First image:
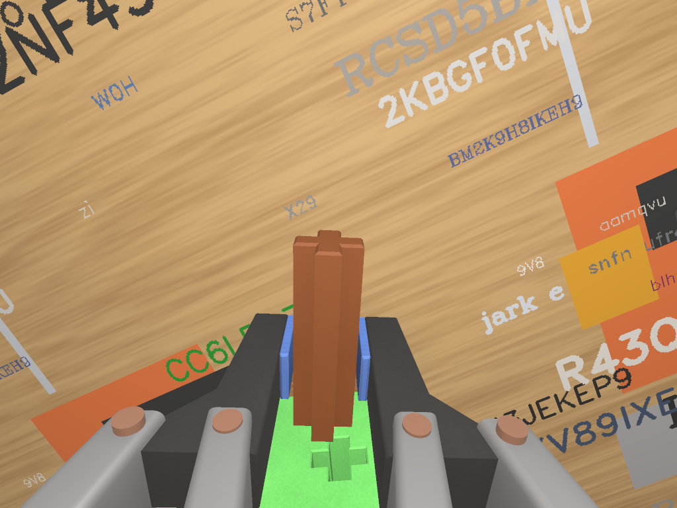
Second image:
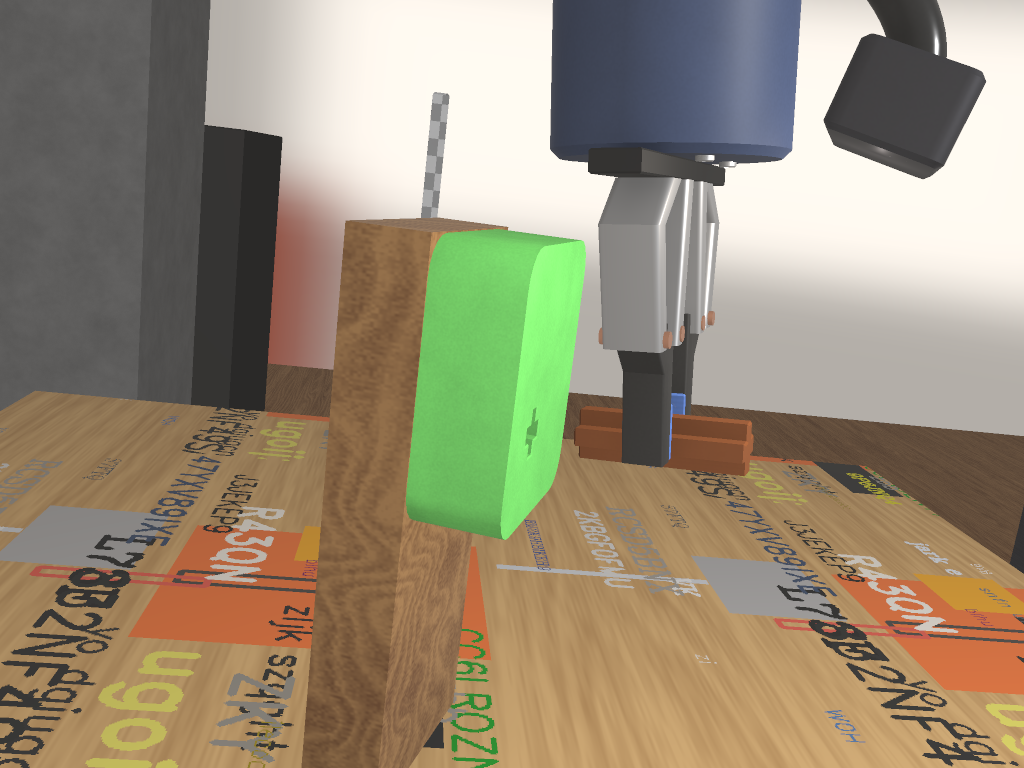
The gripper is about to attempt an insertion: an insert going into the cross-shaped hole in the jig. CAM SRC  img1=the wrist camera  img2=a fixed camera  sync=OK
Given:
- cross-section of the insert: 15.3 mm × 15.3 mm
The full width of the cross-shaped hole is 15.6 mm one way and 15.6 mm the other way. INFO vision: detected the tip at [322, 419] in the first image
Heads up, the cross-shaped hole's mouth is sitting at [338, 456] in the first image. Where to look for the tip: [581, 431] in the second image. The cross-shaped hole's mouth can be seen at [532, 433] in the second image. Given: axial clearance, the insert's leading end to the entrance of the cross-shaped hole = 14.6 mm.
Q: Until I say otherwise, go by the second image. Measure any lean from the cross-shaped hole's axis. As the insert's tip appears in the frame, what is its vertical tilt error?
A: Tip tilted down

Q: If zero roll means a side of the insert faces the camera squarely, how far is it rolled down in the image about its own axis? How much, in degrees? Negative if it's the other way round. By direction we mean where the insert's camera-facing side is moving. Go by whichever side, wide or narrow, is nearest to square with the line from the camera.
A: 14

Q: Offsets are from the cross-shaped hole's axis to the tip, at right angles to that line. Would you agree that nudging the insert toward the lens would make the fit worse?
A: No

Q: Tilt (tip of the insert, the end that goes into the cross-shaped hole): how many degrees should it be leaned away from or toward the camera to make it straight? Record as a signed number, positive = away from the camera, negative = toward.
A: -8°
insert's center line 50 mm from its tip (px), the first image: [329, 244]
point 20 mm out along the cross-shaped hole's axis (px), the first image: [333, 395]
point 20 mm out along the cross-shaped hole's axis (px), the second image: [595, 444]
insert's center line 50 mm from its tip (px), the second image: [745, 448]
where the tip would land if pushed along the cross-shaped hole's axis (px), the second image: [536, 423]
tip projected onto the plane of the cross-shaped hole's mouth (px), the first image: [327, 464]

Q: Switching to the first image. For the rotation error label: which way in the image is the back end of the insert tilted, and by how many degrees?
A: Right, 6°

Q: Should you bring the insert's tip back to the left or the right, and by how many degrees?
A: The right, 6°
